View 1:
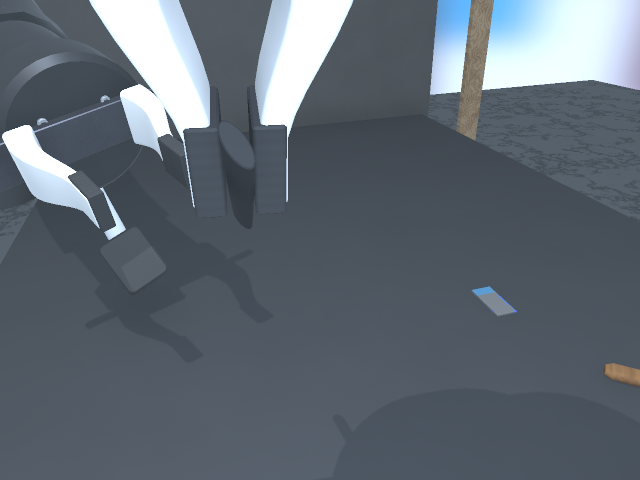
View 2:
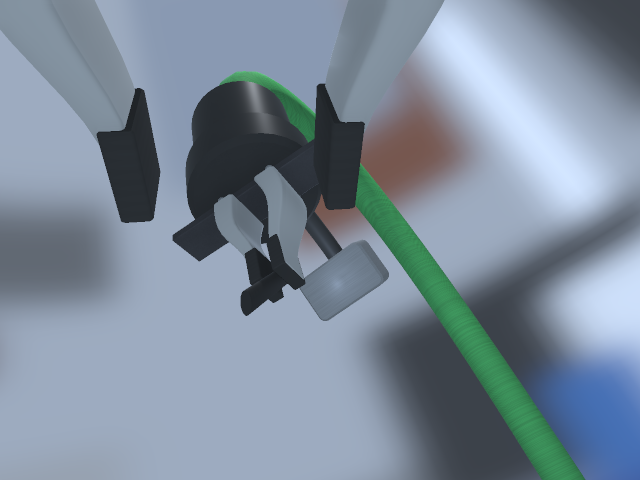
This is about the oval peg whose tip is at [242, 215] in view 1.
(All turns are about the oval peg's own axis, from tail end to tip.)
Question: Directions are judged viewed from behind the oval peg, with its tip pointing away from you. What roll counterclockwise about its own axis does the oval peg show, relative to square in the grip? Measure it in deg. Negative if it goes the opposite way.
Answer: +29

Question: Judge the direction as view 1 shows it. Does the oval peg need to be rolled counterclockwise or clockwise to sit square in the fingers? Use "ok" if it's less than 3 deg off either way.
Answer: clockwise

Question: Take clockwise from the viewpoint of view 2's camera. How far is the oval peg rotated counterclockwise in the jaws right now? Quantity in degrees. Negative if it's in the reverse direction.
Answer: -29

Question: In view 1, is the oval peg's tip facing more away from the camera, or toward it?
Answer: away
